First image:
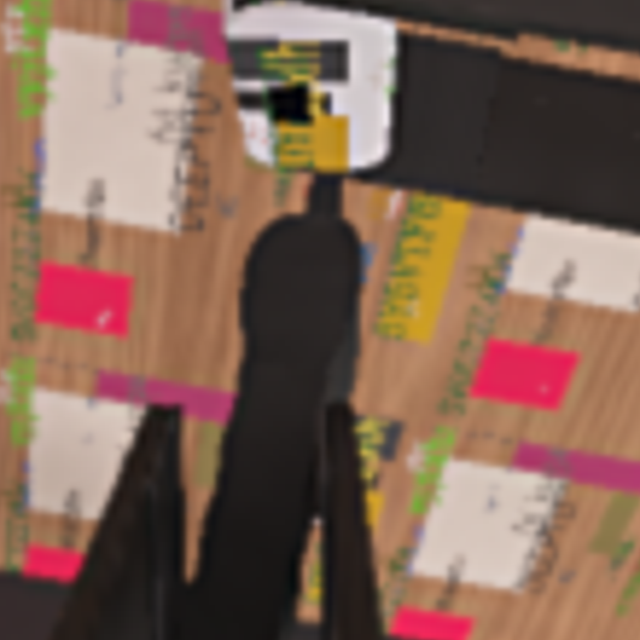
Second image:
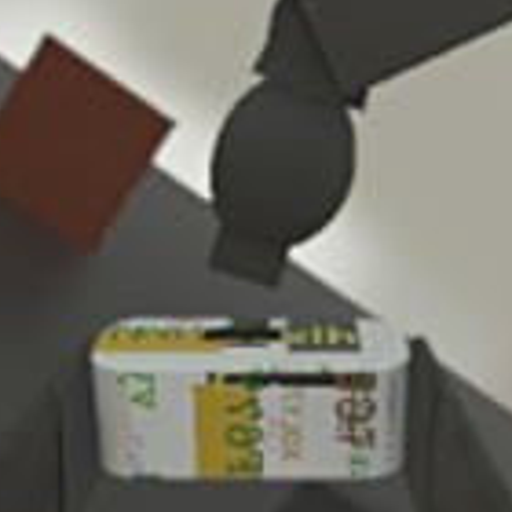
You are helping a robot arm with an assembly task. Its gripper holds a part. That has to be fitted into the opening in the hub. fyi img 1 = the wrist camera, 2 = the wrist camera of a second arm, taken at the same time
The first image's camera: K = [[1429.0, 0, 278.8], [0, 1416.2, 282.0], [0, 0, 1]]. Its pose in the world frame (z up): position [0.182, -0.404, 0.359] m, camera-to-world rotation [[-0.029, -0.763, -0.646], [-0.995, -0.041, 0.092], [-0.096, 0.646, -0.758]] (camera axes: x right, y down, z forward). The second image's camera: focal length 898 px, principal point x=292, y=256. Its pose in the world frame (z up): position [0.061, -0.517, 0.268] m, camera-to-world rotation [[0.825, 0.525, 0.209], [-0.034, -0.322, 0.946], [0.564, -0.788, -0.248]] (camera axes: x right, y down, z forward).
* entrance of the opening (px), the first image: x=290, y=104
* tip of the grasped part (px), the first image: x=328, y=198
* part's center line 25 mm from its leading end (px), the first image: x=290, y=382
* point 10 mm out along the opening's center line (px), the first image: x=286, y=184
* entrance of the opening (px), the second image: x=243, y=334
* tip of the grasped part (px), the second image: x=241, y=276
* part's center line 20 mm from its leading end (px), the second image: x=287, y=146
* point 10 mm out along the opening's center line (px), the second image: x=242, y=274
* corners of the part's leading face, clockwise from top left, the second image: x=209, y=262, x=274, y=284, x=275, y=290, x=207, y=268
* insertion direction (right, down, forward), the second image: [0.00, 0.94, 0.33]
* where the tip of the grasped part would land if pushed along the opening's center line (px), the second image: x=243, y=348
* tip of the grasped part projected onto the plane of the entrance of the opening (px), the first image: x=333, y=105

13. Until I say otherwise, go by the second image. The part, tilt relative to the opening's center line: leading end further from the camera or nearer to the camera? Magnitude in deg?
6 degrees nearer

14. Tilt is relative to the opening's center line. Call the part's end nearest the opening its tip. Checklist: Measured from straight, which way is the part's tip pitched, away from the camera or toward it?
The tip is pitched 6° toward the camera.

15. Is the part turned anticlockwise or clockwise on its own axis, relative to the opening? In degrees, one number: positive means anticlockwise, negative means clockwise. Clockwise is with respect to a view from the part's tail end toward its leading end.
+1

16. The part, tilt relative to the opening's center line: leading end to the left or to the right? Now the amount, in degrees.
20 degrees left

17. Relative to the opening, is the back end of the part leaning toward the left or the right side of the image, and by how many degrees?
Toward the right side, 20 degrees

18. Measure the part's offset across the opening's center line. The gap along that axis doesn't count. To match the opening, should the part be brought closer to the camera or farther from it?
Farther

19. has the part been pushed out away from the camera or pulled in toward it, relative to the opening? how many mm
pulled in toward the camera, 5.0 mm

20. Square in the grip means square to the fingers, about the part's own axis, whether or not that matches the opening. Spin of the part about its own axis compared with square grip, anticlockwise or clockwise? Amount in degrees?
0 degrees

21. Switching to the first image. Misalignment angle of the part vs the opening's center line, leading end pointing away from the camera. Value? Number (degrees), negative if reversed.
+19
